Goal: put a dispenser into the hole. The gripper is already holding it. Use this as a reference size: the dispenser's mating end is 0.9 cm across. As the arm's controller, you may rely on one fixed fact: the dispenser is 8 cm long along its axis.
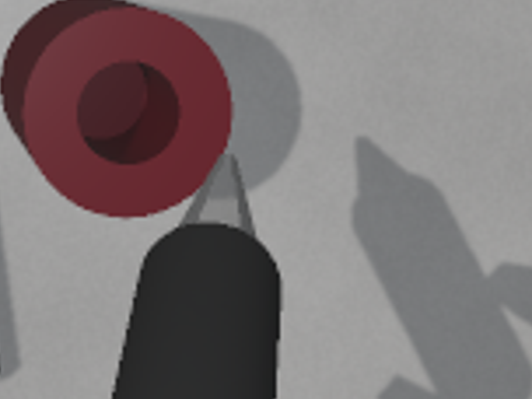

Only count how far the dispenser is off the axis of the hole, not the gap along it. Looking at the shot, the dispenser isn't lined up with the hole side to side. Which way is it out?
Right
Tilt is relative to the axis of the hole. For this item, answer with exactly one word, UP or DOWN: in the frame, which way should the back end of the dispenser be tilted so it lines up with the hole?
UP
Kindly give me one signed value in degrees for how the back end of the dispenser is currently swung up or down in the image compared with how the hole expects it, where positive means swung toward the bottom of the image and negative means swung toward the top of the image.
+16°
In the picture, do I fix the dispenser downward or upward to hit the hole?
Fix it upward in the picture.
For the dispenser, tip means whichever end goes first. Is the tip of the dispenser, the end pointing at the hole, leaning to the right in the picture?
Yes
